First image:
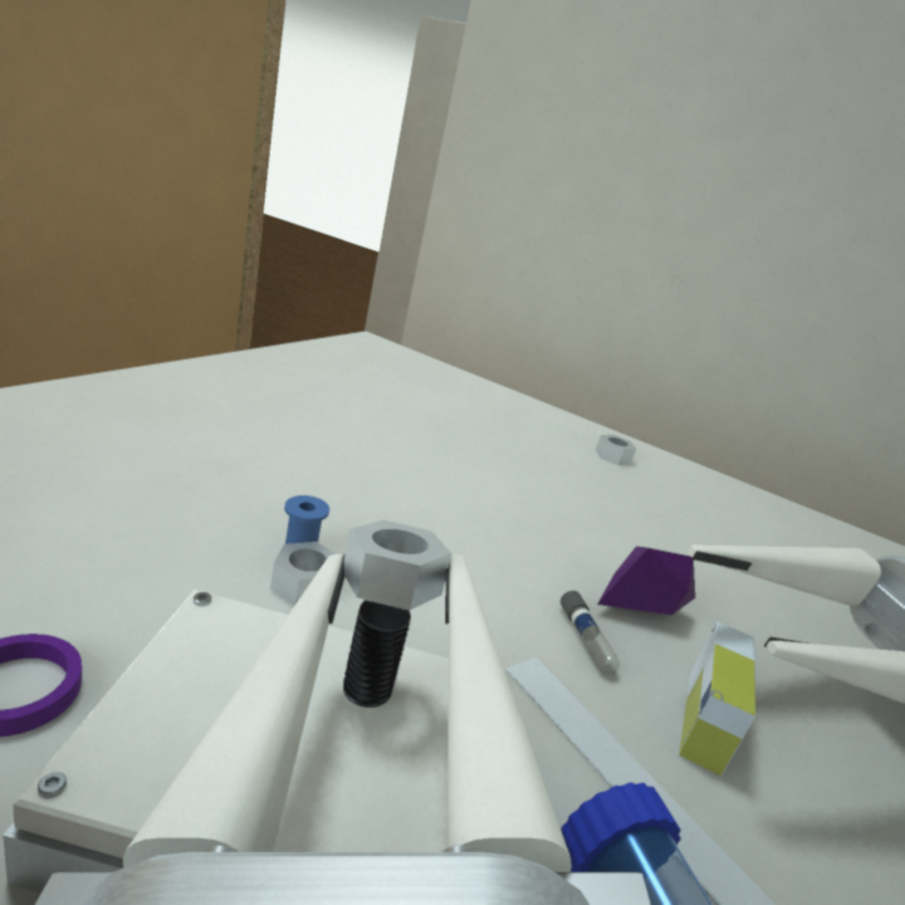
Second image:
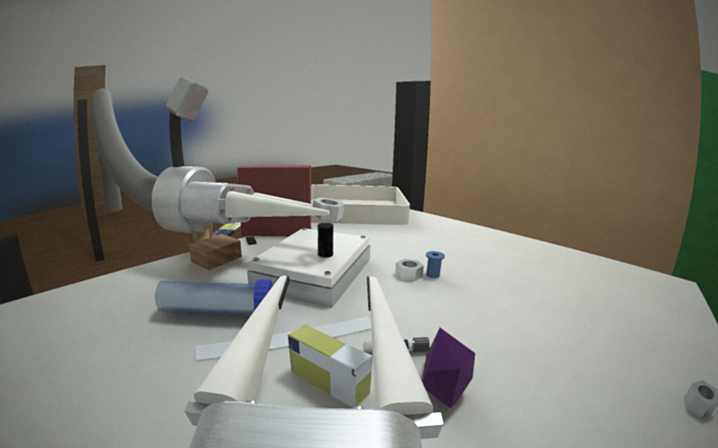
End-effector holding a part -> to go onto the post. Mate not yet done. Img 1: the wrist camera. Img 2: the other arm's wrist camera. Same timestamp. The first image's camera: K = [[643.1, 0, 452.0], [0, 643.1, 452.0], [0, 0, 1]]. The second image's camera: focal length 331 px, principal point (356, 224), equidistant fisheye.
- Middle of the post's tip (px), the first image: (385, 611)
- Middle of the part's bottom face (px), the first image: (391, 584)
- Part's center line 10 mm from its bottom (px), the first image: (398, 552)
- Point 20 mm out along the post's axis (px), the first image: (398, 554)
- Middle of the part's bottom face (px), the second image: (326, 215)
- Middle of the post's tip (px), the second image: (325, 224)
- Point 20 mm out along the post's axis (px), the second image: (325, 204)
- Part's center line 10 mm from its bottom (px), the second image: (328, 205)
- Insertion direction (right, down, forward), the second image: [-0.03, 0.96, 0.29]
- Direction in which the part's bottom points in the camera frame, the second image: [-0.19, 0.93, 0.31]
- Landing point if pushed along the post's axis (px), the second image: (326, 225)
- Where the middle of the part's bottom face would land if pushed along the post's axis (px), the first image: (386, 608)
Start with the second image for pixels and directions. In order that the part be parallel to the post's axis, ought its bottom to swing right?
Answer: Yes
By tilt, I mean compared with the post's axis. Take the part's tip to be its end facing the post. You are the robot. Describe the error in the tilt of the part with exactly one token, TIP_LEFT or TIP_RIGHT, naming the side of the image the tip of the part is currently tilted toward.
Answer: TIP_LEFT
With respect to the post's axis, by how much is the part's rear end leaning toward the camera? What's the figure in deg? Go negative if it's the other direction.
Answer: 2
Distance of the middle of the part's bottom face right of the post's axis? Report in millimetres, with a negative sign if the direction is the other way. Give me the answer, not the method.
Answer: 1.3
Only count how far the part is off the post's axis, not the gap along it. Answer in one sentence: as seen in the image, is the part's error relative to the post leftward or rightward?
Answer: Its error is rightward.
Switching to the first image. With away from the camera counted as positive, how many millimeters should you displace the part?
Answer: -1.3 mm
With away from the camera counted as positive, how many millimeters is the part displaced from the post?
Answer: 1.3 mm
